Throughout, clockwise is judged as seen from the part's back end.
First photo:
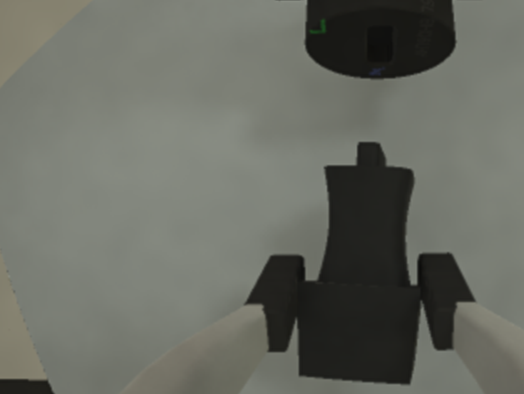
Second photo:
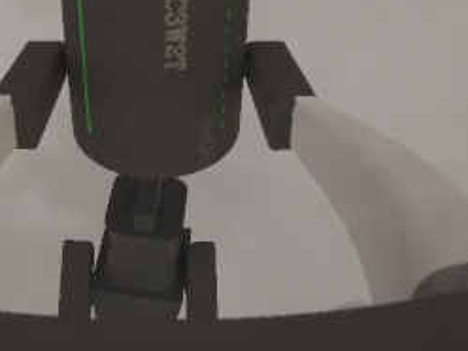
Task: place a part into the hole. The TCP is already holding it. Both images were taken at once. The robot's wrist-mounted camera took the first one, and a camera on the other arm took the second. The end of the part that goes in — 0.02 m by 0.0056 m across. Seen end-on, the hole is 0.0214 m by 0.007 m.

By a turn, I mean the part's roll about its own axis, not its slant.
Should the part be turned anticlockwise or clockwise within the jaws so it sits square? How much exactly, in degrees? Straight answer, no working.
clockwise, 7°
